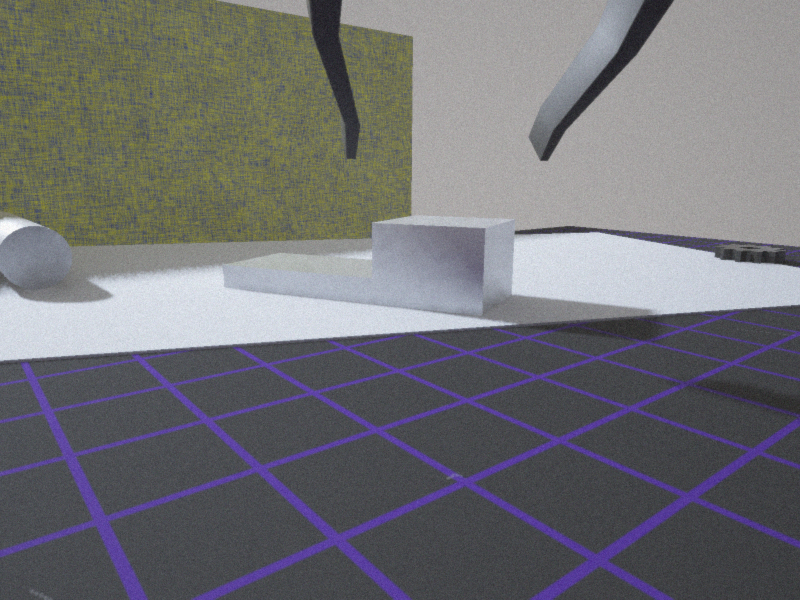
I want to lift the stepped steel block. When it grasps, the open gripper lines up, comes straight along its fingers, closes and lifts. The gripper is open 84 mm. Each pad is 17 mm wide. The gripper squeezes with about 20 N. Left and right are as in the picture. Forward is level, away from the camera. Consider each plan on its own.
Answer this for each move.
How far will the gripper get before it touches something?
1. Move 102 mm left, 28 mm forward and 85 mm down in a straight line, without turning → About 48 mm
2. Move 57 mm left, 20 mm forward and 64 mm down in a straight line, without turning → About 42 mm
